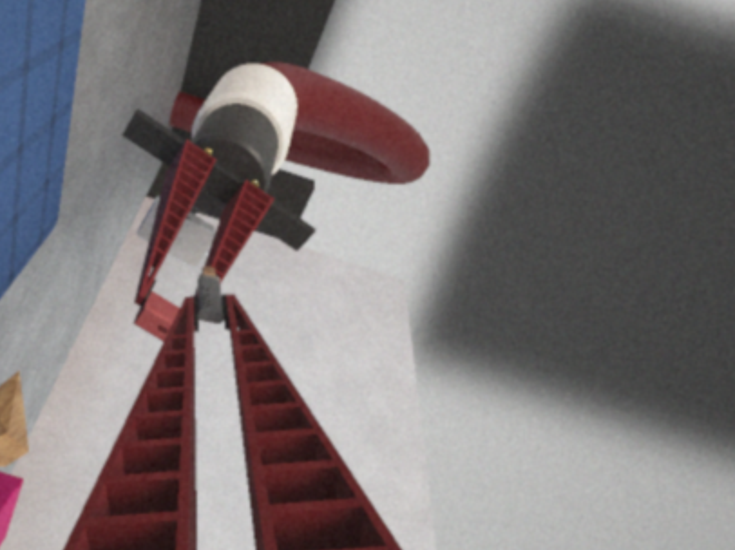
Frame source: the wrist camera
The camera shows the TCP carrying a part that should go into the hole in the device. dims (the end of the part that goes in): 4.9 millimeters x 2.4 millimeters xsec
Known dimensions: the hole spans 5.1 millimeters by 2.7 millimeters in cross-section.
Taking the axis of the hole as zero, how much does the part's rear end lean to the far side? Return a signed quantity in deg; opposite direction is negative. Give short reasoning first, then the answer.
Tip at (208, 269)
30 mm back along its center line: (210, 305)
If it were straight, that would be at (201, 306)
The difference has a component of 2.9 px to the near side
At about 2.91 px/mm, that's 2.9 / 2.91 = 1.0 mm
Its rear end leans asin(1.0 / 30) = 2° that way, so its tip points to the far side
Answer: -2
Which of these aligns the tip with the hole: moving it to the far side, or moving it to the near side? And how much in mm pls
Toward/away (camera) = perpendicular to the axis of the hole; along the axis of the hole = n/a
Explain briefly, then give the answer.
Tip at (208, 269), hole at (161, 329)
Gap along the axis ≈ 16.4 mm
Pushed straight in, it lands at (210, 253)
Its miss has a component of 85.0 px to the near side
Scale that way ≈ 2.26 px/mm
Offset = 85.0 / 2.26 = 37.6 mm
Answer: Far side, 37.6 mm
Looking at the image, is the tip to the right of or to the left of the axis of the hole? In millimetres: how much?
Right, 11.8 mm
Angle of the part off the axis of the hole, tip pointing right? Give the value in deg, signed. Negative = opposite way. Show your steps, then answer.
Tip at (208, 269)
30 mm back along its center line: (210, 305)
If it were straight, that would be at (201, 306)
The difference has a component of 8.0 px right
At about 3.23 px/mm, that's 8.0 / 3.23 = 2.5 mm
Its rear end leans asin(2.5 / 30) = 5° that way, so its tip points left
Answer: -5
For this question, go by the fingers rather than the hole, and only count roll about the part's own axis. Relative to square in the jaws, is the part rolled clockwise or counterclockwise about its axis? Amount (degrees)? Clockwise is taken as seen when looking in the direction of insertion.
Unclear from this view: somewhere between 53° clockwise and 11° clockwise. I'd look again from closer, or from another side.
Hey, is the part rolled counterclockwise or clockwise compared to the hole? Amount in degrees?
Unclear from this view: probably between 12° clockwise and 30° counterclockwise. A closer look or another angle would help.
